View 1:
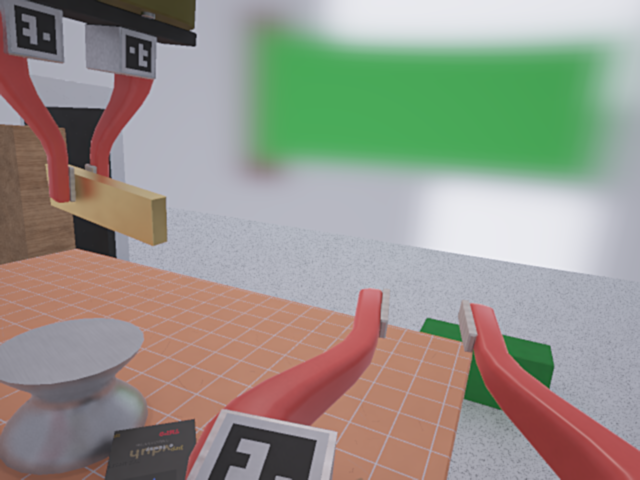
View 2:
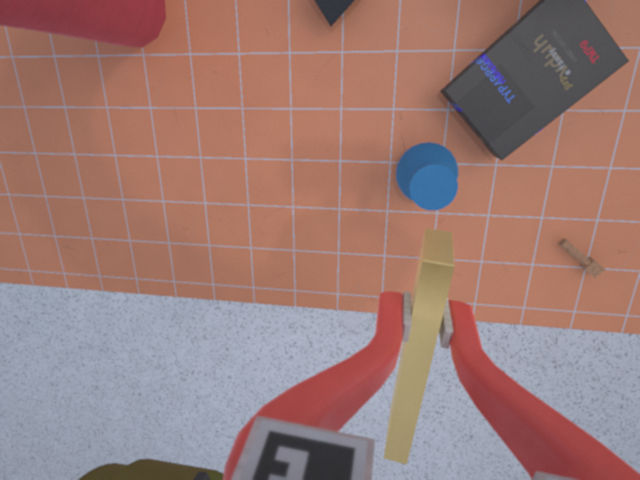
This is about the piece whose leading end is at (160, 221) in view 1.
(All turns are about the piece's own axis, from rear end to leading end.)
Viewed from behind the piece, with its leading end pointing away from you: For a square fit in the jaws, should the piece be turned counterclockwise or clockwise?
counterclockwise

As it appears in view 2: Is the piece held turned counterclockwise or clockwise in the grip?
clockwise

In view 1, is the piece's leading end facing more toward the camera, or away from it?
toward

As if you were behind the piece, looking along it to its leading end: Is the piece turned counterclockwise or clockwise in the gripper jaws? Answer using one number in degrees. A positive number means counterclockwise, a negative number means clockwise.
-4
